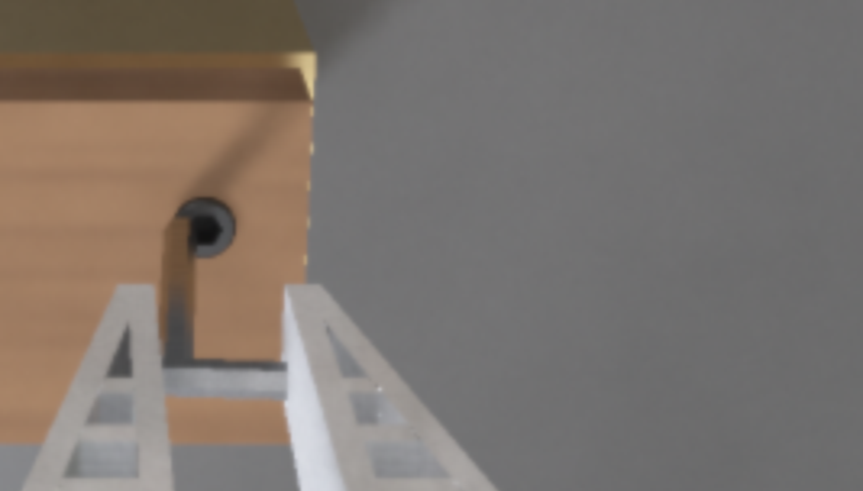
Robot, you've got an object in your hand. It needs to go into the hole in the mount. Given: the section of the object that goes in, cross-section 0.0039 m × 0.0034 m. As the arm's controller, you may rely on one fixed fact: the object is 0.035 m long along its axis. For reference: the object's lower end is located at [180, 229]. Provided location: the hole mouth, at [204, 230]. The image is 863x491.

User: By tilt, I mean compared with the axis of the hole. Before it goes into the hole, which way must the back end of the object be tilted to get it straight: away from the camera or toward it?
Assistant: The back end must be tilted 4° toward the camera.
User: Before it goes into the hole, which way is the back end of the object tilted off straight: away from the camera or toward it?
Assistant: The back end is tilted 4° away from the camera.
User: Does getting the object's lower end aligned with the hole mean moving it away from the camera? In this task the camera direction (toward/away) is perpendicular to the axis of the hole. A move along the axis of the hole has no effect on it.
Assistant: Yes
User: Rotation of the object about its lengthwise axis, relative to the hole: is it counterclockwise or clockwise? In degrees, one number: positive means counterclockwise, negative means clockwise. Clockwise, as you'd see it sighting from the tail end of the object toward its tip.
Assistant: 0
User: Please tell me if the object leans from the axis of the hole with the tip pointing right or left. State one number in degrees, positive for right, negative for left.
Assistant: 4
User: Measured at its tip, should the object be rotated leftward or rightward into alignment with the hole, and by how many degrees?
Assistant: Leftward, 4°
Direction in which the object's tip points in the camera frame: [0.07, -0.41, 0.91]
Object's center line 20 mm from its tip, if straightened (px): [189, 300]
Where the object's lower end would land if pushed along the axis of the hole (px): [179, 224]
